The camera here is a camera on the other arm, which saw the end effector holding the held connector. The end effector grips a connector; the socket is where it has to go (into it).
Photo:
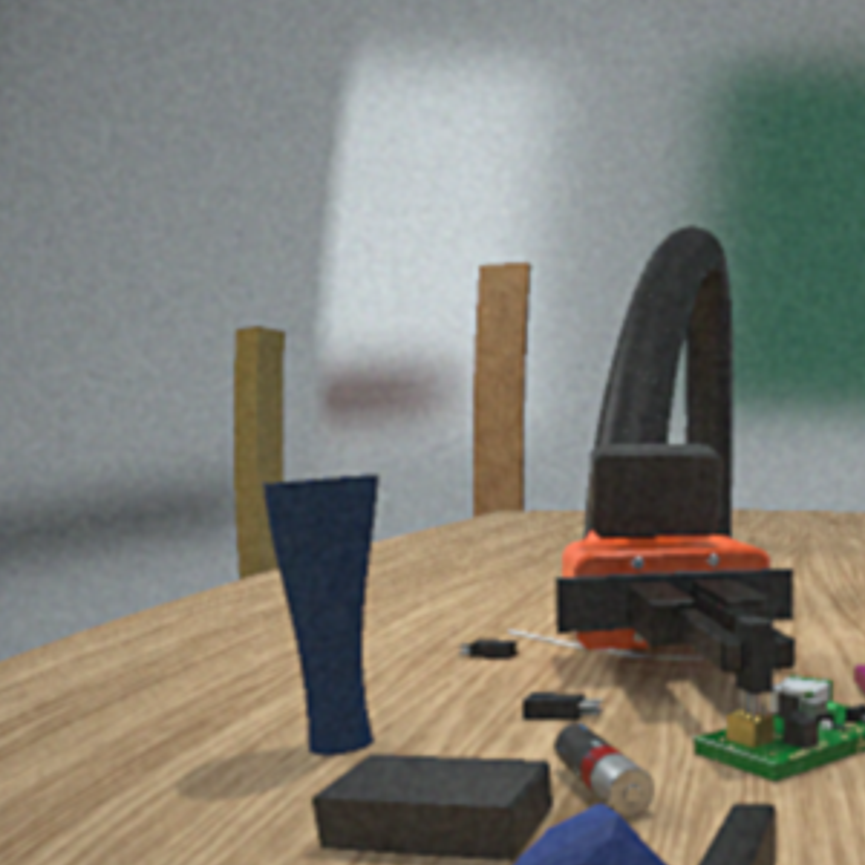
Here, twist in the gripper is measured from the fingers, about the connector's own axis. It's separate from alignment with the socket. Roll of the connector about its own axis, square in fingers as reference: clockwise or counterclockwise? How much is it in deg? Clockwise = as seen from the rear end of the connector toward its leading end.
Unclear from this view: probably between 11 degrees clockwise and 41 degrees counterclockwise. A closer look or another angle would help.
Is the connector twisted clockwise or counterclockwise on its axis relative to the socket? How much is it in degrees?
Unclear from this view: probably between 23 degrees clockwise and 29 degrees counterclockwise. I'd look again from closer, or from another side.
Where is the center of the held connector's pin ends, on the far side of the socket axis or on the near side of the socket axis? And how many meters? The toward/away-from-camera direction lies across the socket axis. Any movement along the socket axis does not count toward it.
Hard to tell from this view: somewhere between 0.0100 m to the near side and 0.0050 m to the far side. I'd look again from closer, or from another side.
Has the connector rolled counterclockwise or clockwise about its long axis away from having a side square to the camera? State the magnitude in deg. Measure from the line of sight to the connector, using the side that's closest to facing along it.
Can't tell exactly from this view: somewhere between 6 degrees counterclockwise and 59 degrees counterclockwise. A closer look or another angle would help.
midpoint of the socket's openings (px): (750,715)
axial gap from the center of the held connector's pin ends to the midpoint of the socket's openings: 0.0009 m
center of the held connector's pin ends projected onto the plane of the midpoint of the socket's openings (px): (754,714)
